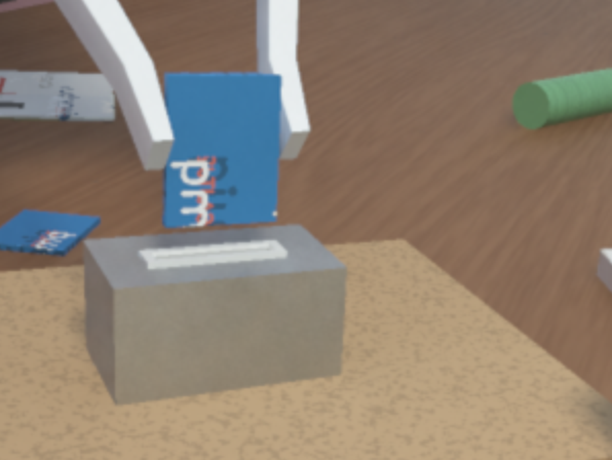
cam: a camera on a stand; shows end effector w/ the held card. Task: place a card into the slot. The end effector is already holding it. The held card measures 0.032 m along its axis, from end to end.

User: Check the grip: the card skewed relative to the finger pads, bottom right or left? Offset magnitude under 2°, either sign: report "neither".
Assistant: Left
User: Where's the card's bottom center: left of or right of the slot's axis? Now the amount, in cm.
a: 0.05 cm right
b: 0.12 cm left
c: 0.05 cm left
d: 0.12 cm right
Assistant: d
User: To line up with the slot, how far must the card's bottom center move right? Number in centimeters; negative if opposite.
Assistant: -0.12
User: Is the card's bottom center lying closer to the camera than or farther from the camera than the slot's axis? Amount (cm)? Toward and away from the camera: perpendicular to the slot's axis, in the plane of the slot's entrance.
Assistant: 0.06 cm closer
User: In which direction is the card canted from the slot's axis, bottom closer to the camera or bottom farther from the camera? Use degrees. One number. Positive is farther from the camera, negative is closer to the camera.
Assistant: -2
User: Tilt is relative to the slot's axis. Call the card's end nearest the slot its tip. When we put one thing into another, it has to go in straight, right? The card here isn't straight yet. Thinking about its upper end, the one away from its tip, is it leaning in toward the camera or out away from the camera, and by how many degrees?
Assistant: Out away from the camera, 2 degrees.
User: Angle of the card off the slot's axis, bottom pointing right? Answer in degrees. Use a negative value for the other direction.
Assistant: -1
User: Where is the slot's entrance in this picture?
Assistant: (214, 251)
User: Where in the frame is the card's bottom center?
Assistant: (220, 223)
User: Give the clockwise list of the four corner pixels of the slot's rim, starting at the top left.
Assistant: (154, 253), (267, 244), (272, 248), (157, 258)
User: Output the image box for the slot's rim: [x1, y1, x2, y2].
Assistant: [154, 244, 272, 258]
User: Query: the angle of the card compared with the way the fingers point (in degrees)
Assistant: 45
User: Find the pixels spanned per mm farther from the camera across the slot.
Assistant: 1.6
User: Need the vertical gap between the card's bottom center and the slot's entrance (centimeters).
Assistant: 0.64
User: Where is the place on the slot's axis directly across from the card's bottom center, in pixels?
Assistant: (214, 222)
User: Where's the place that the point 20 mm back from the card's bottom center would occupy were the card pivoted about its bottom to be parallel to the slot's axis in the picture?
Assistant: (221, 132)
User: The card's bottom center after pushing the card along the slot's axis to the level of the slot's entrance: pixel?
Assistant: (220, 252)
